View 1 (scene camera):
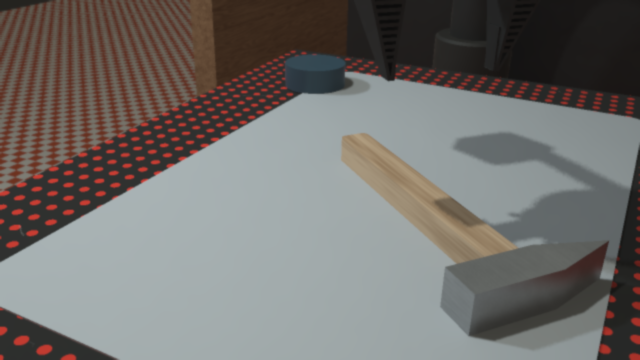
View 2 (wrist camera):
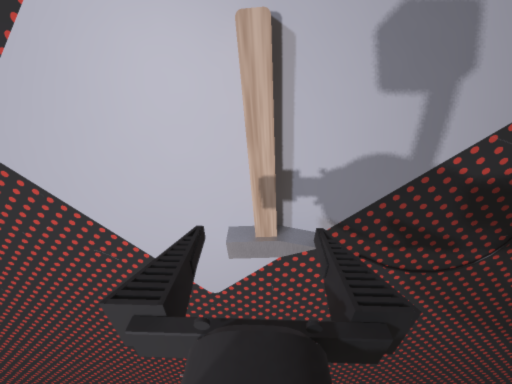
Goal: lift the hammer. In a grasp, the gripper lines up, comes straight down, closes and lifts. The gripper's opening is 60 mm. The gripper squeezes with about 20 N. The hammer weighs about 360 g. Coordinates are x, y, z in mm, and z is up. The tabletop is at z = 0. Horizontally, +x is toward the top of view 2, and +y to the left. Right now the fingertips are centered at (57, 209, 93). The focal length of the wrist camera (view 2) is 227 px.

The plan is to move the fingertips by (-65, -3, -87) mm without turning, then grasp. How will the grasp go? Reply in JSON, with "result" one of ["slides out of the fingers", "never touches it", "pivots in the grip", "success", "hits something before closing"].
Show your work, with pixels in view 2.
Open fingertips: (233, 221) and (292, 222)
Their height above the table: 6 mm
Way in: clear.
The fingers overlap it by 12 mm from their tips.
Width at the pads: 21 mm
Once gripped, the pads press on it about 5° from head-on.
Weight: about 360 g
Center of mass: (263, 232), 11 mm horizontally from the middle of where it's gripped
The pads can hold that.
Answer: {"result": "success"}

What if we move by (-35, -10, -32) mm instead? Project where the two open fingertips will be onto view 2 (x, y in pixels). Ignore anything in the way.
(233, 237) and (313, 239)

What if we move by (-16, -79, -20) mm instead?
(335, 231) and (428, 233)

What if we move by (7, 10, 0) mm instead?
(183, 221) and (296, 224)

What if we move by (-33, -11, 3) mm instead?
(227, 276) and (326, 278)

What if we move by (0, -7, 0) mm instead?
(216, 232) and (326, 234)

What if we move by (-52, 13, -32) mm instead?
(205, 253) and (281, 255)

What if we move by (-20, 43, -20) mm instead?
(151, 232) and (239, 234)

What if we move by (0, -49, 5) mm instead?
(295, 240) and (411, 243)
